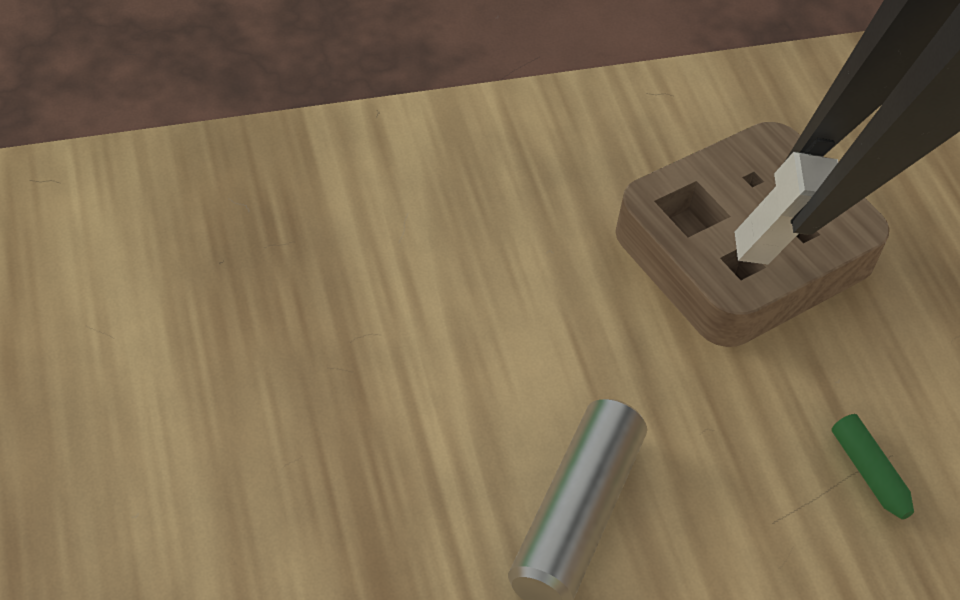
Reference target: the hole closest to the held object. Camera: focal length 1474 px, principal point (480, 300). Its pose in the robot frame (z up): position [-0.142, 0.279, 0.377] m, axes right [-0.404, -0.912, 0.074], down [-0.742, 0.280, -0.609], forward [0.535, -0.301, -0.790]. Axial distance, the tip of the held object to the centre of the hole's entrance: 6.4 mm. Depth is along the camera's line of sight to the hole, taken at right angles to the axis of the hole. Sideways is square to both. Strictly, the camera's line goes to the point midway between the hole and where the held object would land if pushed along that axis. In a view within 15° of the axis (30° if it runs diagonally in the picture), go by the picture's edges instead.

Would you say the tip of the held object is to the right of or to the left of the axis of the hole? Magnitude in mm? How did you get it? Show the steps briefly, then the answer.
Bottom at (750, 248), hole at (743, 262)
Gap along the axis ≈ 6.4 mm
Pushed straight in, it lands at (745, 262)
Its miss has a component of 2.7 px to the right
Scale that way ≈ 3.52 px/mm
Offset = 2.7 / 3.52 = 0.8 mm
=> Right, 0.8 mm

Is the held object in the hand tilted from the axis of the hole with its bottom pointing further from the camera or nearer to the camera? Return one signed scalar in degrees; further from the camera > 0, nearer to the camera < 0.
4

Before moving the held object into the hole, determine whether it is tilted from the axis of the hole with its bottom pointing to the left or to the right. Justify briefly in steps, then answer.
Bottom at (750, 248)
30 mm back along its center line: (801, 195)
If it were straight, that would be at (775, 177)
The difference has a component of 30.6 px to the right
At about 3.79 px/mm, that's 30.6 / 3.79 = 8.1 mm
Its back end leans asin(8.1 / 30) = 16° that way, so its bottom points to the left
=> Left

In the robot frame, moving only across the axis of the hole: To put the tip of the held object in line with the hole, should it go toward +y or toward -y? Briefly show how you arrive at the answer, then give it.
Move to the right ≈ -0.8 mm, along [-0.70, -0.71, 0.00]
Move further from the camera ≈ -0.4 mm, along [0.71, -0.70, 0.00]
y: -0.8 × -0.71 + -0.4 × -0.7 = 0.8 mm
=> +y

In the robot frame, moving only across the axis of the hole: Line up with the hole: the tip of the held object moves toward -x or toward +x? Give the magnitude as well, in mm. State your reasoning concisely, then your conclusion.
Move to the right ≈ -0.8 mm, along [-0.70, -0.71, 0.00]
Move further from the camera ≈ -0.4 mm, along [0.71, -0.70, 0.00]
x: -0.8 × -0.7 + -0.4 × 0.71 = 0.3 mm
=> +x, 0.3 mm

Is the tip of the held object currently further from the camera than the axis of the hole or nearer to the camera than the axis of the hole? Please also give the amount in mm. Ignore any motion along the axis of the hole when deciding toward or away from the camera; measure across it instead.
Further, 0.4 mm

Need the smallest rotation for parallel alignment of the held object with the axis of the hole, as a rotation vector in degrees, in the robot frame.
[-8, 14, 0]

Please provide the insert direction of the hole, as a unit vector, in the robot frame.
[0.00, 0.00, -1.00]

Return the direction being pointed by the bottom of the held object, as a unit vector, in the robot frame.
[0.24, 0.14, -0.96]

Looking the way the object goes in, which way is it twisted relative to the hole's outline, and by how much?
Clockwise, 30°

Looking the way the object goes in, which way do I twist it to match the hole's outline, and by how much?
Counterclockwise, 30°
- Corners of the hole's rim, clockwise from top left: (719, 258), (745, 245), (766, 267), (740, 280)
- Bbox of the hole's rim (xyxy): [719, 245, 766, 280]
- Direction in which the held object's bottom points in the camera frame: [-0.30, 0.45, 0.84]
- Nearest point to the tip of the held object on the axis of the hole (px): (747, 248)
